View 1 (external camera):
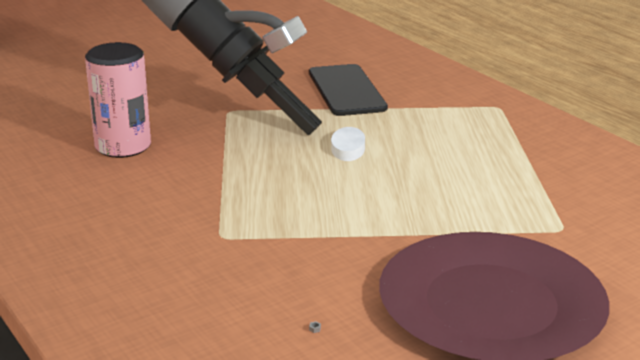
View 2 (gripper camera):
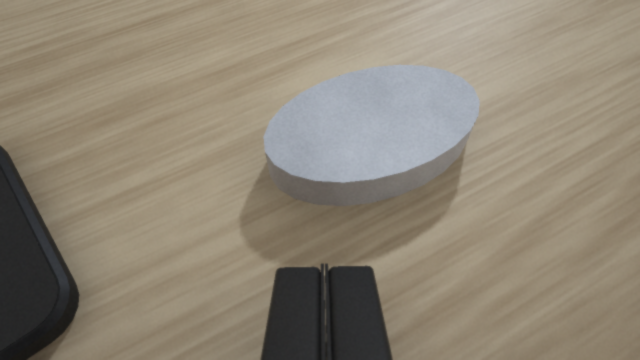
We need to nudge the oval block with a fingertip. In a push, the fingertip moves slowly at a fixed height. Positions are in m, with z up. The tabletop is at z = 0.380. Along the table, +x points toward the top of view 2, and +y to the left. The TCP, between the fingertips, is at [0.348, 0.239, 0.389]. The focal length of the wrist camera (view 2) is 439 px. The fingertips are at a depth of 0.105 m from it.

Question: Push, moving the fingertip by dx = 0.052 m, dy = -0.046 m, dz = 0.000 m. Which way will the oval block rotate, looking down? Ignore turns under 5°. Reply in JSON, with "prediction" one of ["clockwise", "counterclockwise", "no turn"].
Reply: {"prediction": "counterclockwise"}
